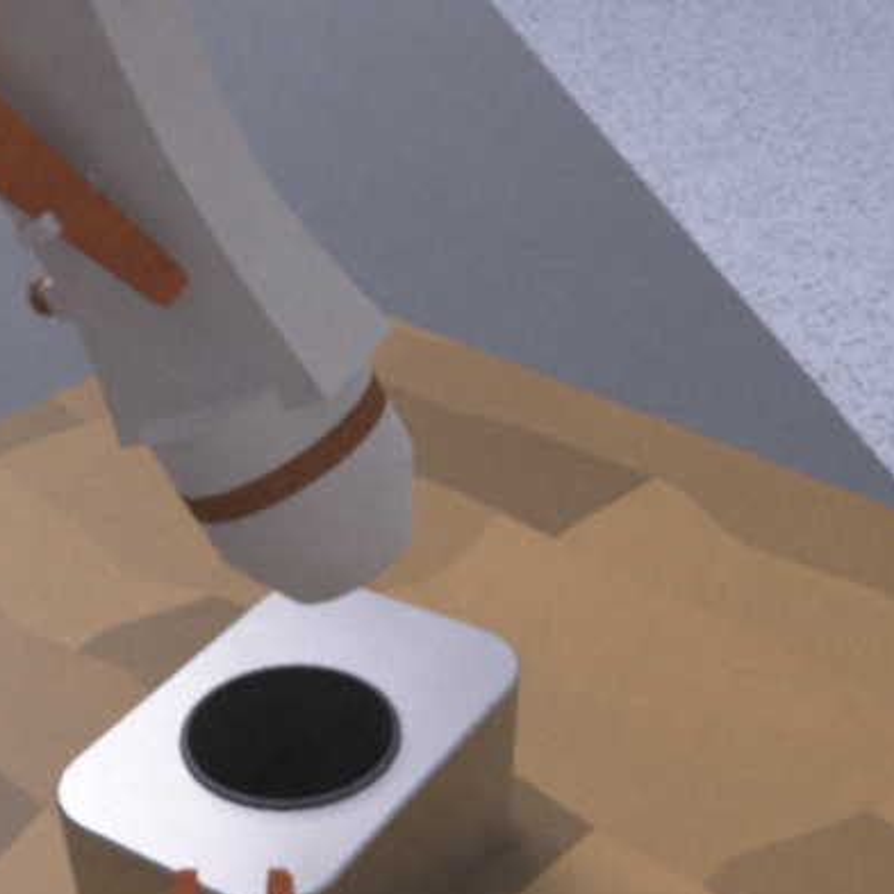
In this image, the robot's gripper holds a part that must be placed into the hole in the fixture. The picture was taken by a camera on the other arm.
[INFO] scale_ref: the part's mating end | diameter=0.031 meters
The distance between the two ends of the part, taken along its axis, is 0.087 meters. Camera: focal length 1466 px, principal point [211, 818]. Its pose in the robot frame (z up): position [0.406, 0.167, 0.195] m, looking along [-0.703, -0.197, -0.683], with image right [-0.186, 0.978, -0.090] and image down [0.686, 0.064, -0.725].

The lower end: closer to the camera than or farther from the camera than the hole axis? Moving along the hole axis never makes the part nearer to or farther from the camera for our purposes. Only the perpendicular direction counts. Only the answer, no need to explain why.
closer
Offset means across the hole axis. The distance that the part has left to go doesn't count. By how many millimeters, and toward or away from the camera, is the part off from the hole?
6.2 mm toward the camera.
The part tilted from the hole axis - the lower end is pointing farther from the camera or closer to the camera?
closer
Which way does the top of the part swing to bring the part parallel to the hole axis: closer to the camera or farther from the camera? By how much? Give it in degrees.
closer, 8°
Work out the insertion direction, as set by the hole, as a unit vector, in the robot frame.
[0.00, 0.00, -1.00]
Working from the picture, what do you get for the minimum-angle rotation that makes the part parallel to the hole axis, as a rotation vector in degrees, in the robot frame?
[-27, 3, 0]
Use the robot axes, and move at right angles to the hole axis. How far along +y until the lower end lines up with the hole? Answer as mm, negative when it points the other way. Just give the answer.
-11.5
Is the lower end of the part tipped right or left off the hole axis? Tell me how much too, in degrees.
right, 26°
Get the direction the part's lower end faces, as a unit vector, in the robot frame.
[0.05, 0.46, -0.89]
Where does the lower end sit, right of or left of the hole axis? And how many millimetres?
right, 10.6 mm
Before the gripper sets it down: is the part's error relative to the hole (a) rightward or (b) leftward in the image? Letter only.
a
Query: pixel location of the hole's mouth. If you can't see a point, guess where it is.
[289, 730]
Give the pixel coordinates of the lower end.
[350, 559]
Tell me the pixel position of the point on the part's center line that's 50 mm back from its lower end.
[164, 250]
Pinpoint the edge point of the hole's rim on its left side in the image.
[186, 736]
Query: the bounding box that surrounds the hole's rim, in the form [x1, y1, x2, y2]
[186, 667, 393, 800]
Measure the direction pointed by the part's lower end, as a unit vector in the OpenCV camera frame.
[0.52, 0.71, 0.48]
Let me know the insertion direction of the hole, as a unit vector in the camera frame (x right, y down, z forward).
[0.09, 0.72, 0.68]
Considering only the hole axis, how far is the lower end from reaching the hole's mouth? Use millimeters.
36.5 mm
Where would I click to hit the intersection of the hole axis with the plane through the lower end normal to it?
[276, 541]
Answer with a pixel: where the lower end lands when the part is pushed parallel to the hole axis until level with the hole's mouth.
[356, 751]
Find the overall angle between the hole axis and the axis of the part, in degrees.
27°
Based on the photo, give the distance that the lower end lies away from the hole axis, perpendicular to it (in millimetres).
12.3 mm
